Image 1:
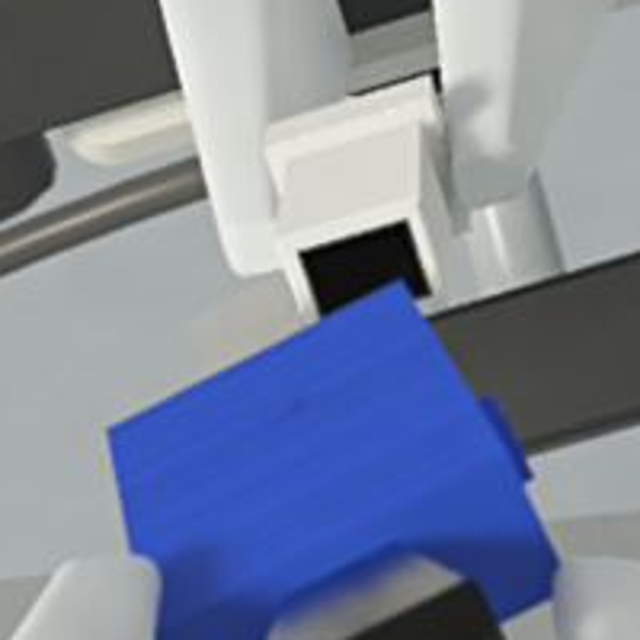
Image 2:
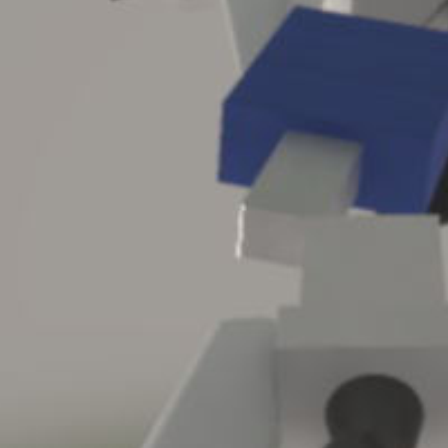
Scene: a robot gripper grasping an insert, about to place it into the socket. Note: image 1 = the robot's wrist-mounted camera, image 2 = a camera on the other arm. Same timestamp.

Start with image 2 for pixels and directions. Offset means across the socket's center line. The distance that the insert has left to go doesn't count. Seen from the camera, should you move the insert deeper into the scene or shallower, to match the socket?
Shallower
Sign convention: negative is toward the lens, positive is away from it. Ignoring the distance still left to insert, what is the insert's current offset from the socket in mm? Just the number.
1.7
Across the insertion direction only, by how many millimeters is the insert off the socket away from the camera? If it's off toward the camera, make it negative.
+1.7 mm
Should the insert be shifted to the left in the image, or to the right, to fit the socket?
It should be shifted to the right.
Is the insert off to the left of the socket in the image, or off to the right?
It's off to the left.
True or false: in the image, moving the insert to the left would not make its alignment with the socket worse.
False
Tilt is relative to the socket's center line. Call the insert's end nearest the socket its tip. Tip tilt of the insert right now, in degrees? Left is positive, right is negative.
+12°
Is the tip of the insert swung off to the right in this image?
No.
